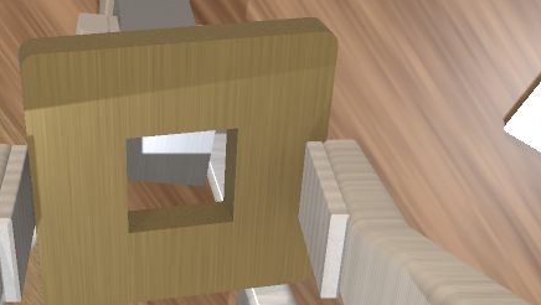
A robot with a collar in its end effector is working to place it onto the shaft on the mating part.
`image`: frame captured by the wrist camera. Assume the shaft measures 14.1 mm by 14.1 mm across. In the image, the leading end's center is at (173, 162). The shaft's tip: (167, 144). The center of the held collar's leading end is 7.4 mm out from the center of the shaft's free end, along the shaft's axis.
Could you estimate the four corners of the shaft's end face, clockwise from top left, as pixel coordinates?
(127, 99), (219, 107), (204, 186), (117, 179)
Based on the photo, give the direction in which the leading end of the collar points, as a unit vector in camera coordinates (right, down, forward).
[-0.17, -0.53, 0.83]
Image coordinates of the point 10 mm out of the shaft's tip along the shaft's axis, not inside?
(172, 177)
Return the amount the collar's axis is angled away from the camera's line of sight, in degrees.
32°
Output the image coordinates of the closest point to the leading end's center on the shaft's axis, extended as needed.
(171, 168)
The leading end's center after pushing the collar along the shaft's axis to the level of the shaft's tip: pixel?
(169, 137)
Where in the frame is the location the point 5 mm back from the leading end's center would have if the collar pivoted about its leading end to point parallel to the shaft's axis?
(176, 179)
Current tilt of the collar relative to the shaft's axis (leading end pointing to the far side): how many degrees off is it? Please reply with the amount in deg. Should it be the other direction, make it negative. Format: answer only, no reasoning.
-1
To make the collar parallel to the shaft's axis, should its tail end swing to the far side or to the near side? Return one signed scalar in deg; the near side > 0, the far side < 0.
1
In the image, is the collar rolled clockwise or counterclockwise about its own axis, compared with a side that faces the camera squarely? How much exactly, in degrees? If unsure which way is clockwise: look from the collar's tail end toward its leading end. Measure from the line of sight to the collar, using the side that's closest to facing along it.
Clockwise, 19°
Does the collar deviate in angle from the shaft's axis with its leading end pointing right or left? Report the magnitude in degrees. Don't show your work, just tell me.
Left, 7°
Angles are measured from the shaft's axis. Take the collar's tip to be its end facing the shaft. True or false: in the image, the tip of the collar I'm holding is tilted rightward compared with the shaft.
False
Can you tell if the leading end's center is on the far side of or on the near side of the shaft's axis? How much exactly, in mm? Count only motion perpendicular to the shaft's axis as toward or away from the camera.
Near side, 1 mm
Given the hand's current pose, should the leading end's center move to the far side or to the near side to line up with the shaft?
Far side
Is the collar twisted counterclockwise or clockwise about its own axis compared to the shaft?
Counterclockwise
